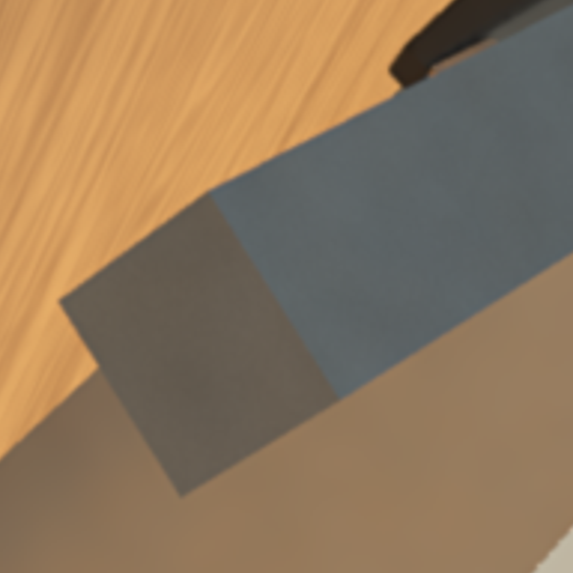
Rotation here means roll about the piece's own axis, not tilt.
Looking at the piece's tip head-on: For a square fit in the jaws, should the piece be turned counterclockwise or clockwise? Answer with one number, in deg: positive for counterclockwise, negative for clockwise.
17
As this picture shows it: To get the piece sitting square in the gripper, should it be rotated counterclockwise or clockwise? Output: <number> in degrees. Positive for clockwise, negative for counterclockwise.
-17
